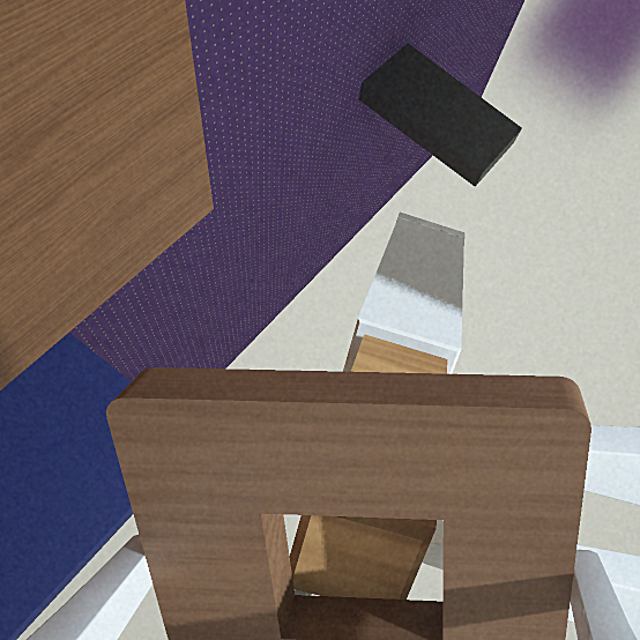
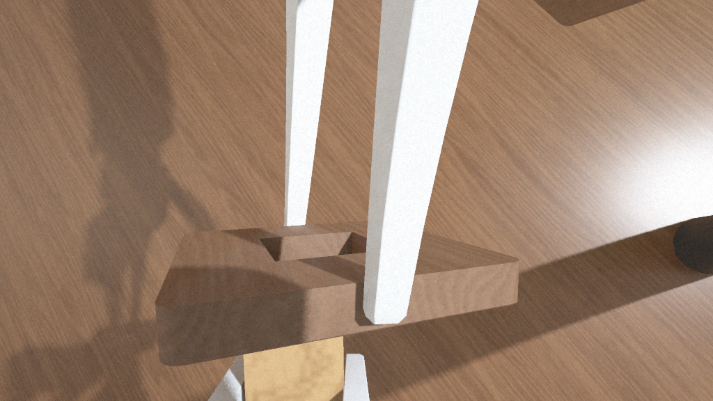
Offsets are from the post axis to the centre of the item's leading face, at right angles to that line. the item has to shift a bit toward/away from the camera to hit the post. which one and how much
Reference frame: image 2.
away, 1 mm

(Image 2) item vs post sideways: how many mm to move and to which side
5 mm, left

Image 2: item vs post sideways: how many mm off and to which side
5 mm, right

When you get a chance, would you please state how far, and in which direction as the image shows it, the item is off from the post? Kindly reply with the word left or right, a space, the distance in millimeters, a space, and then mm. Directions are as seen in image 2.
right 5 mm
